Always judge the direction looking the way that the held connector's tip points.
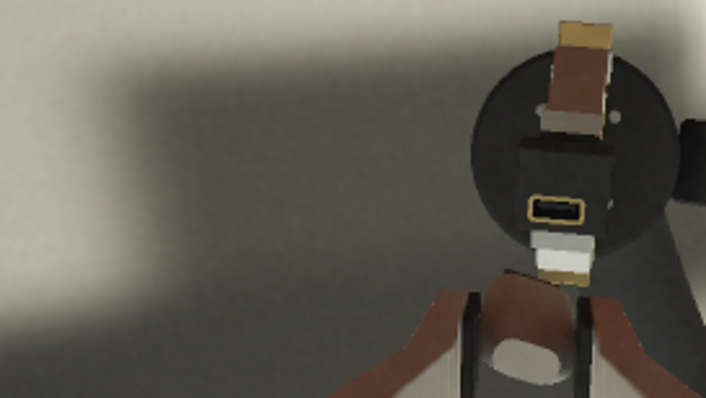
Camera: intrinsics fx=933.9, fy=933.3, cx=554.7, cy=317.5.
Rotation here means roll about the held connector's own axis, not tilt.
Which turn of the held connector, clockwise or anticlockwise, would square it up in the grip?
anticlockwise
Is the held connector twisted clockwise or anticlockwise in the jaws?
clockwise
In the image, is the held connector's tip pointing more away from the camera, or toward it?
away
